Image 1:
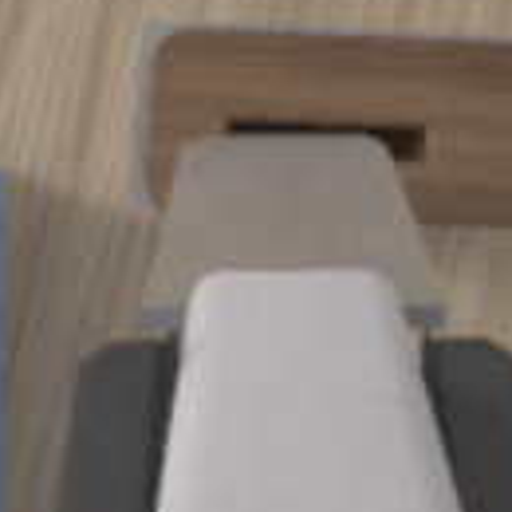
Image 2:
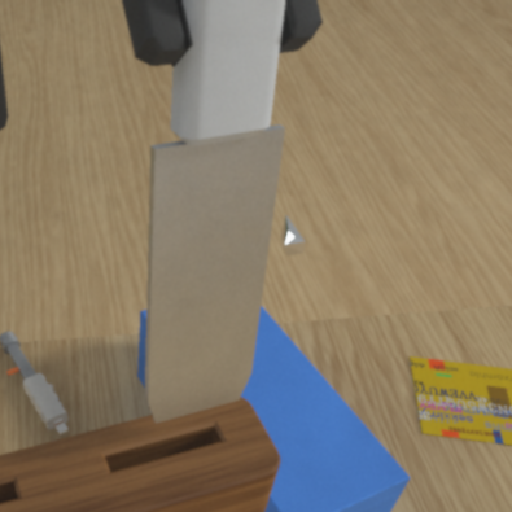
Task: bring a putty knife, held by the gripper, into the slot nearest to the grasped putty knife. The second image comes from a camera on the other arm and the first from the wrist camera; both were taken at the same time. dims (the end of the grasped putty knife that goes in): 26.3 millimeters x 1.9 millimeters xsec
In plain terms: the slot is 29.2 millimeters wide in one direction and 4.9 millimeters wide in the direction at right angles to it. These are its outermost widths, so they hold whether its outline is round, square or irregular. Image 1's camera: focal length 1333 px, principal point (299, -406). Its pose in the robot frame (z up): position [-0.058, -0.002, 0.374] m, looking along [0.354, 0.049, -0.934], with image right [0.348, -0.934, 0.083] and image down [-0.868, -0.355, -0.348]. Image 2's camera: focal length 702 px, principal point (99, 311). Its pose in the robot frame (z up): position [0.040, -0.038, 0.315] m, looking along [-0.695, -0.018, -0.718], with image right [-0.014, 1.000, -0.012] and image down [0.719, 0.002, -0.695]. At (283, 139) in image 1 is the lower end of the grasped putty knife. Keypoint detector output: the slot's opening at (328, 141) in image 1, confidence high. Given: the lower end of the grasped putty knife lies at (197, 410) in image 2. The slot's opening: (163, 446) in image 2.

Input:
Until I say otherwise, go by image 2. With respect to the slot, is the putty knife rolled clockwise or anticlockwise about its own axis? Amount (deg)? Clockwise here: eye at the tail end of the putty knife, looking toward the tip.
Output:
3 degrees anticlockwise
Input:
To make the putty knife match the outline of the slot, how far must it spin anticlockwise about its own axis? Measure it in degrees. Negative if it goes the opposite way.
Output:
-3
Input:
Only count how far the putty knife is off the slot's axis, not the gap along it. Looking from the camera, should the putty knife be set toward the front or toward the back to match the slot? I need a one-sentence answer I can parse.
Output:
It should be set toward the front.
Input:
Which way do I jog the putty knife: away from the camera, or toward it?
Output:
toward
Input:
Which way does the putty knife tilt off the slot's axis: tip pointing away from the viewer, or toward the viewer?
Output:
toward
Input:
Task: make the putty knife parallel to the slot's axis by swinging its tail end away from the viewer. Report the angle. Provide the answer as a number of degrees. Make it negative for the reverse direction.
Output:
-11
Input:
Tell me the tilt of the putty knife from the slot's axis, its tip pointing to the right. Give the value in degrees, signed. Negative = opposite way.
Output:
2
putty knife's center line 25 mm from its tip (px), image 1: (286, 188)
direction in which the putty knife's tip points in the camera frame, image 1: [-0.03, 0.18, 0.98]
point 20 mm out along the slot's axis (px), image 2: (168, 397)
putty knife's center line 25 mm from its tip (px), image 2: (204, 324)
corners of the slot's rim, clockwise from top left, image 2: (104, 454), (214, 424), (222, 439), (110, 470)
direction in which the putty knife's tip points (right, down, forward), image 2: [0.02, 0.82, 0.58]
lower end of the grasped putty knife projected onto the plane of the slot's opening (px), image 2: (192, 440)
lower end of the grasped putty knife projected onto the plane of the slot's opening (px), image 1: (276, 136)
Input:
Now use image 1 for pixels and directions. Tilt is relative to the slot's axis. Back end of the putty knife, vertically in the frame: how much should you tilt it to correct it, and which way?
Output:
10°, up
